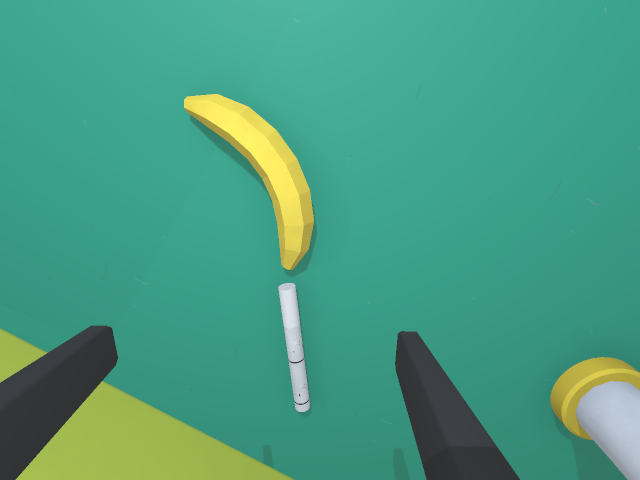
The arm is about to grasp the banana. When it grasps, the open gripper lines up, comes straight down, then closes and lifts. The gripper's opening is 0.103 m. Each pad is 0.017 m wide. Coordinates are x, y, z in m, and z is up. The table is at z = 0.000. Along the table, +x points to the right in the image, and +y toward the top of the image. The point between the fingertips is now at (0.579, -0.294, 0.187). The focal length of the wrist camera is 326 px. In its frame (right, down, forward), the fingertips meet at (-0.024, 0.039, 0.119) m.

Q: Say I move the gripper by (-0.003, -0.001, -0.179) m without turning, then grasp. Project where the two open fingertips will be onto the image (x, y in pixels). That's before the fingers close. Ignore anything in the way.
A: (236, 225) and (351, 227)

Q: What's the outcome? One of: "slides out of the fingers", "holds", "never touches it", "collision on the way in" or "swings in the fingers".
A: holds

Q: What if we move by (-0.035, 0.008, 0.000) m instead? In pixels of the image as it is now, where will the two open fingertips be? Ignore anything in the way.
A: (17, 324) and (301, 329)

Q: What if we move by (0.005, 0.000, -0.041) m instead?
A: (176, 293) and (388, 297)

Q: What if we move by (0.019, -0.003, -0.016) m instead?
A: (185, 326) and (433, 331)

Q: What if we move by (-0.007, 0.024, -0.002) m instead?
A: (85, 280) and (379, 285)

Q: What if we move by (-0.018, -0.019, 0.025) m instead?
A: (21, 442) and (351, 450)

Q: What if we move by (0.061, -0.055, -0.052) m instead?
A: (295, 374) and (478, 377)

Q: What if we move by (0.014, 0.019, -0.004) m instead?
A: (149, 293) and (436, 298)
